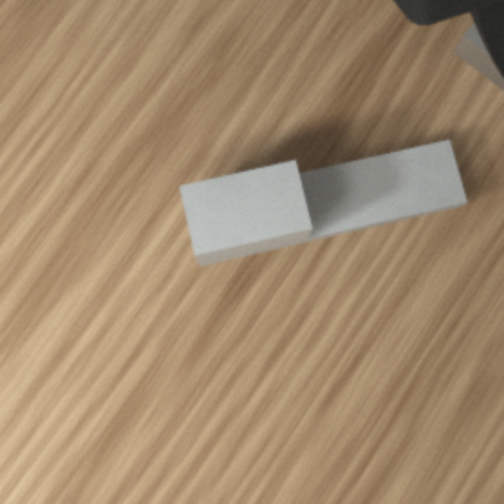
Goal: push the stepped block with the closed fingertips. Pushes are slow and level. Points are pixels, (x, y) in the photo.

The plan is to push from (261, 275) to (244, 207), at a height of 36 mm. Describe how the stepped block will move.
It slides, and turns clockwise by about 20° (seen from above).

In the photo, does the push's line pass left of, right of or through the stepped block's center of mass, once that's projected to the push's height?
Left of it

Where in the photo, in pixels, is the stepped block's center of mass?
(286, 208)
